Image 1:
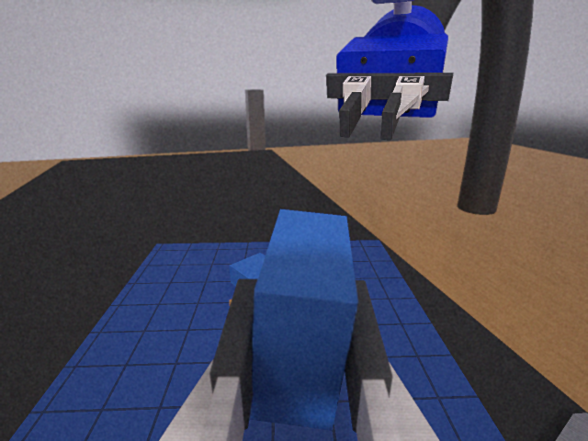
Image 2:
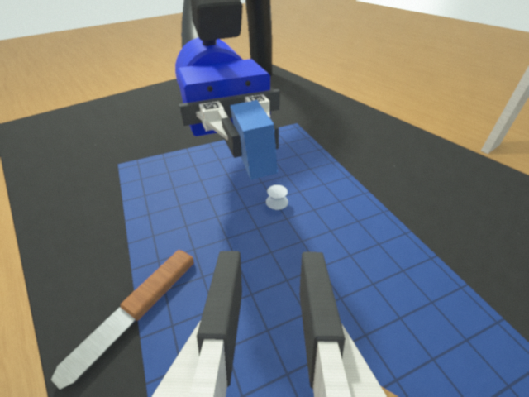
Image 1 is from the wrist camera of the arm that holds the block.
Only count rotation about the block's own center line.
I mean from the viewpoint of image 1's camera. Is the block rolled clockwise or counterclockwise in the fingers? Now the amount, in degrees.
Clockwise, 5 deg
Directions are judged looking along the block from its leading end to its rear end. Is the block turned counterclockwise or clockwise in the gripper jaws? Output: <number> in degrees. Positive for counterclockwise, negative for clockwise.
5
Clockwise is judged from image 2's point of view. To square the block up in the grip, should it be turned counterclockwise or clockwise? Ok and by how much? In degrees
Clockwise, 5 deg
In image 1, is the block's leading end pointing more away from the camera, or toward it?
Away
